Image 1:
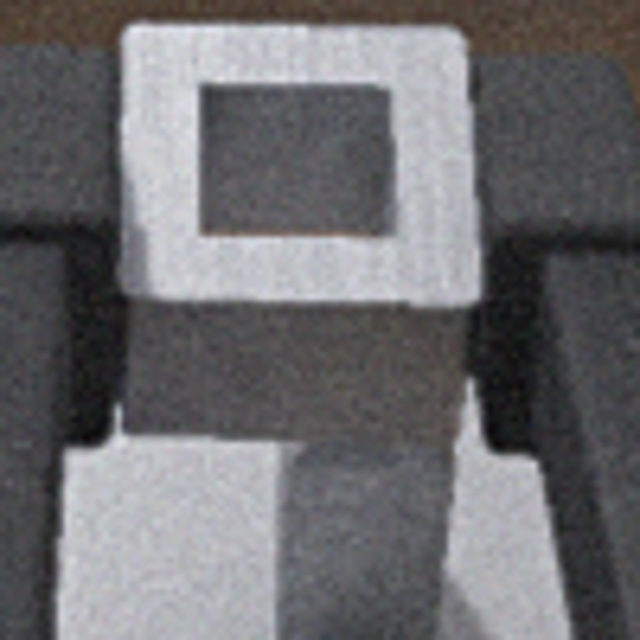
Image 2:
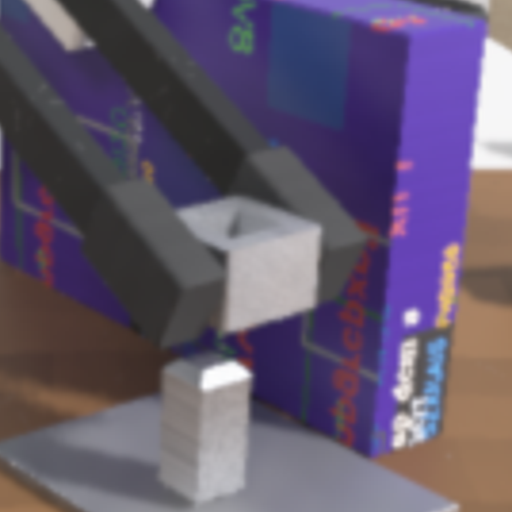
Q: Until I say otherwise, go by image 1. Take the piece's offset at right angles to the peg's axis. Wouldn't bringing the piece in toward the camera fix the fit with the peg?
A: No
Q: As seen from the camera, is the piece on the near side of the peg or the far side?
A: near
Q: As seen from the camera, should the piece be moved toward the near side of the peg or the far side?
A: far
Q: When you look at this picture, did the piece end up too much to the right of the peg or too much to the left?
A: left
